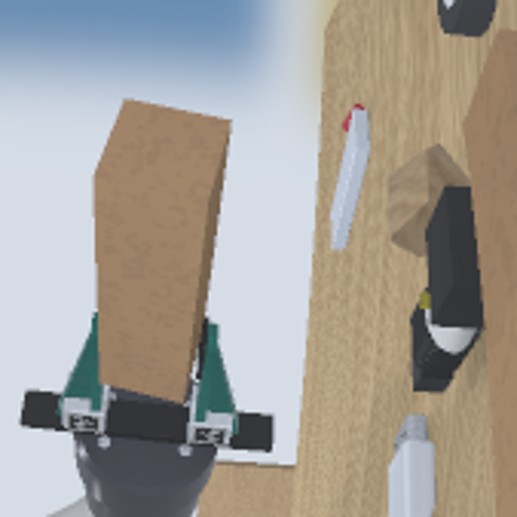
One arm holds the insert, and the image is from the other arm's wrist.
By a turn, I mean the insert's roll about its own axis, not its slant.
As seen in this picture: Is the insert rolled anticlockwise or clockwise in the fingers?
clockwise
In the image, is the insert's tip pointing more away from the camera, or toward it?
toward
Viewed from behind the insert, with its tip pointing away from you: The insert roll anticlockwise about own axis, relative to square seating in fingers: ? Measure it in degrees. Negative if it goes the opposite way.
9
